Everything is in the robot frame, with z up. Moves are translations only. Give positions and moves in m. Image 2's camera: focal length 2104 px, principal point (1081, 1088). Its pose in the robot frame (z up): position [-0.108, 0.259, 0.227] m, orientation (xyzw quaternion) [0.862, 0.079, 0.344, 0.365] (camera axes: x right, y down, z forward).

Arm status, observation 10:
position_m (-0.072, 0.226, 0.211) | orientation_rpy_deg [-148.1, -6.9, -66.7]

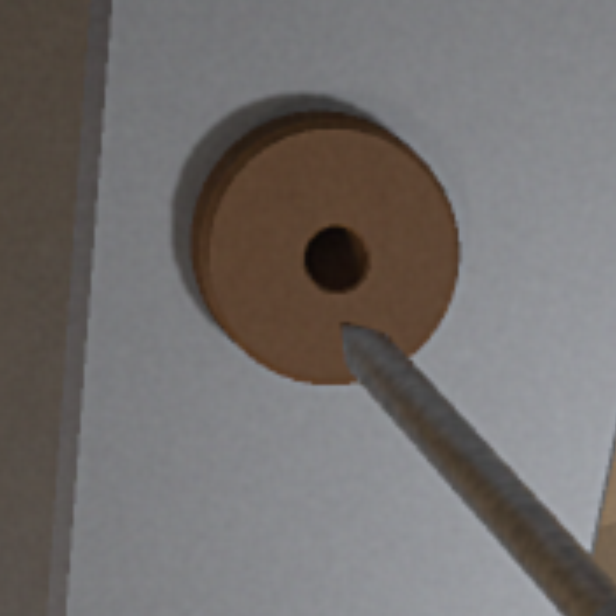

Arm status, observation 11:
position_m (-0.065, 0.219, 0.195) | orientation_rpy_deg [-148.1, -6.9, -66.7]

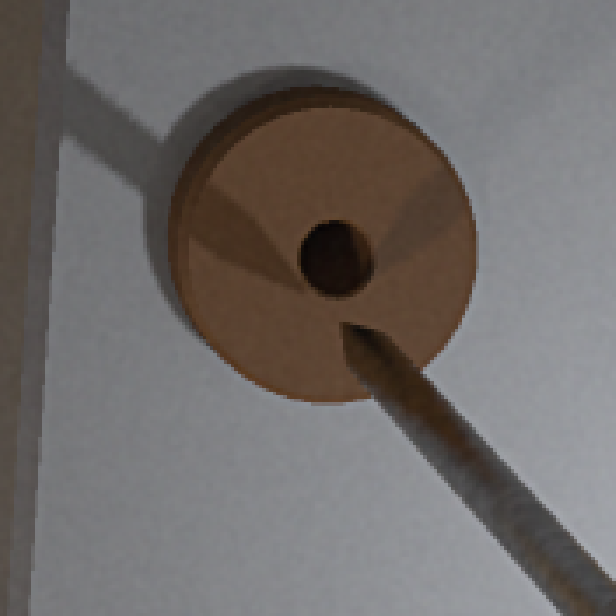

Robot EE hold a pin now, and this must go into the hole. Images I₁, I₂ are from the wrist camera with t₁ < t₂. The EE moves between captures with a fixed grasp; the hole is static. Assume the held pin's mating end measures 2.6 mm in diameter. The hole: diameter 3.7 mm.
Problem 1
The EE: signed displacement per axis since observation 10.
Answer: (0.007, -0.007, -0.016)
